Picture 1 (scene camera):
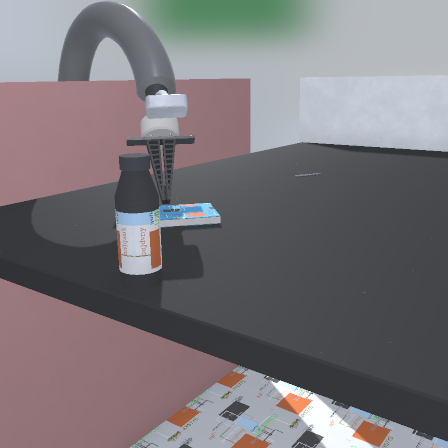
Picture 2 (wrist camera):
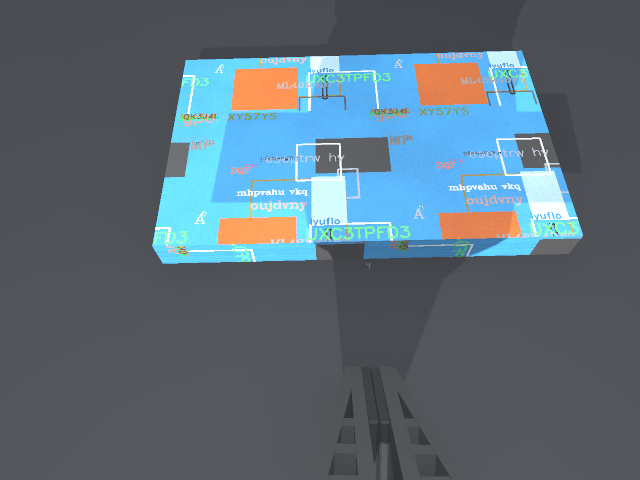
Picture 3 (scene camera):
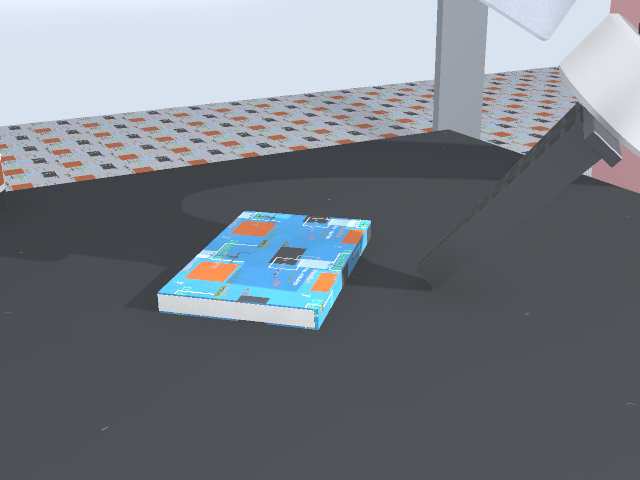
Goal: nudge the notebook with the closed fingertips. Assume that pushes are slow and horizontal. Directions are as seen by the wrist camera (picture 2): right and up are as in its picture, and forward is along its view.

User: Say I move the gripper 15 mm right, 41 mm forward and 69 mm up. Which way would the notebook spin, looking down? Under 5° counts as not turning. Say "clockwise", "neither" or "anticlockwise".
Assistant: anticlockwise

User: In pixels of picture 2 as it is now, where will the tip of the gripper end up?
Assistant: (401, 163)

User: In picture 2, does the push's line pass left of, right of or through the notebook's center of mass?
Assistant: Right of it
